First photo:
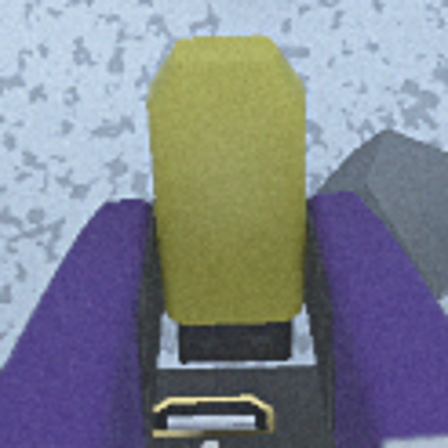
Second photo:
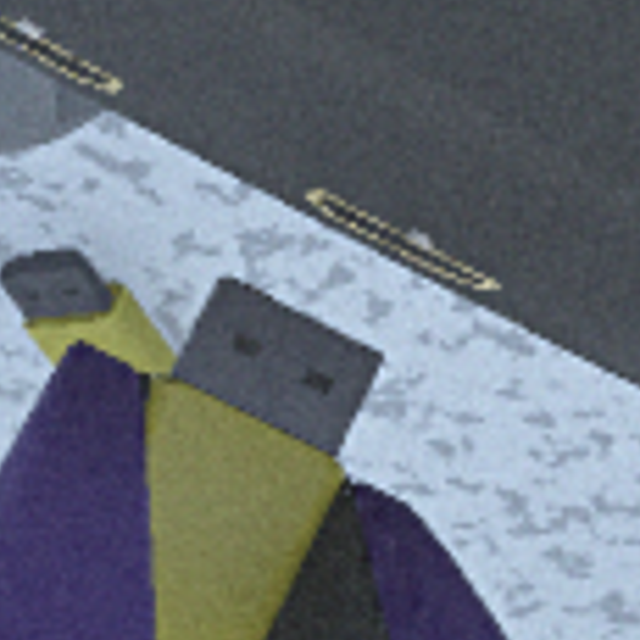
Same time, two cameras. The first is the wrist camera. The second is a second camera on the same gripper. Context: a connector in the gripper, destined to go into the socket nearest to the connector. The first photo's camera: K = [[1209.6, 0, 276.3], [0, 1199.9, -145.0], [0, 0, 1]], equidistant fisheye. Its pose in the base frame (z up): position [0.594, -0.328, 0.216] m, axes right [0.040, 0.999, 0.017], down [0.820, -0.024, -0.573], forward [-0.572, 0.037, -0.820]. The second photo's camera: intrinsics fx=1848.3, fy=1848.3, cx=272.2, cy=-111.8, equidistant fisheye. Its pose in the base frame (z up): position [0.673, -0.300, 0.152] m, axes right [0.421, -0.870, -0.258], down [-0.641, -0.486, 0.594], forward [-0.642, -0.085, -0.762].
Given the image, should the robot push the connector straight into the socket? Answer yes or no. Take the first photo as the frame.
No. Move the connector 4 mm to the left and 4 mm nearer to the camera. Then push it straight in.
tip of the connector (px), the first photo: x=236, y=350
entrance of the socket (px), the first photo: x=210, y=416
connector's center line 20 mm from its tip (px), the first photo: x=231, y=236
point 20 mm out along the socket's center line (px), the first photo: x=203, y=311
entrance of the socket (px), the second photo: x=398, y=241
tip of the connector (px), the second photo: x=299, y=315
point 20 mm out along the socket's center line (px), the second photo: x=284, y=477
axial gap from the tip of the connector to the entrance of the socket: 8 mm
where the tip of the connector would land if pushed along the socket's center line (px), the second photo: x=343, y=225
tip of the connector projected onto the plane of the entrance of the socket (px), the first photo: x=237, y=390

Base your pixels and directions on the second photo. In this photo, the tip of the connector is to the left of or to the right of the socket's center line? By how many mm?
left, 4 mm

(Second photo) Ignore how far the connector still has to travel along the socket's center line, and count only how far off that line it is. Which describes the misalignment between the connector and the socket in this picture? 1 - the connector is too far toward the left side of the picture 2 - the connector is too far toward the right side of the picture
1

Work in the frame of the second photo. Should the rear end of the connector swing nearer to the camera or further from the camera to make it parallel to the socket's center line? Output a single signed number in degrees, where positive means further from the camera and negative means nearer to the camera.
0
